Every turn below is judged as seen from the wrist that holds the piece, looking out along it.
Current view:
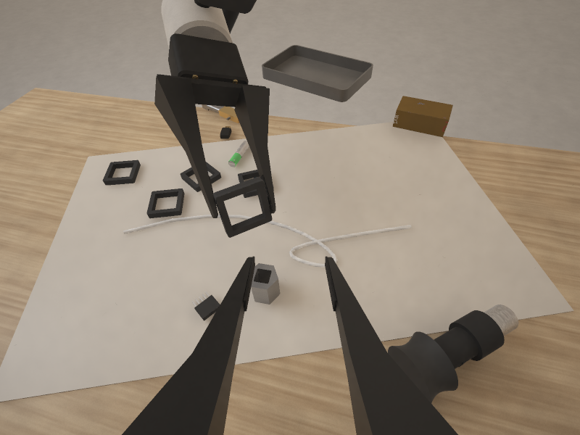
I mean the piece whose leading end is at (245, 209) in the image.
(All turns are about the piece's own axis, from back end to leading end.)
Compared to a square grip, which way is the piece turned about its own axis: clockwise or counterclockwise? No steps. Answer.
clockwise
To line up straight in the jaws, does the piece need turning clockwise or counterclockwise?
counterclockwise
